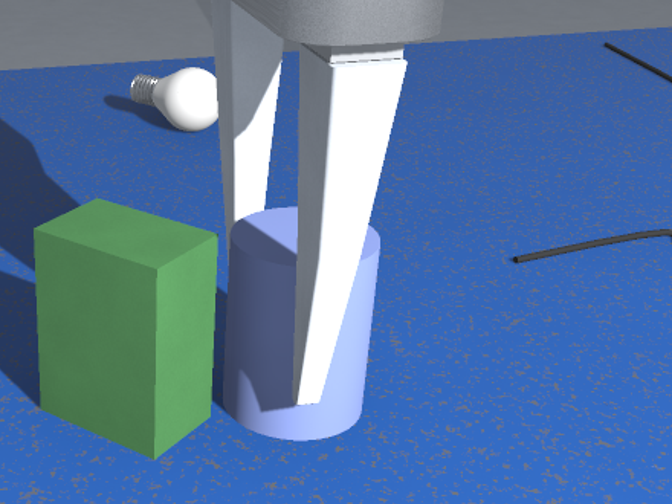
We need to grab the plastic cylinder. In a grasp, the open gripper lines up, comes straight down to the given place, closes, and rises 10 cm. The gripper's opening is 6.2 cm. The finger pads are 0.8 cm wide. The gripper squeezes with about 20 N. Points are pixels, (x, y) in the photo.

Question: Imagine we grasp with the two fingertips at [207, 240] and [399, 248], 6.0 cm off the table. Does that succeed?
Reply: Yes
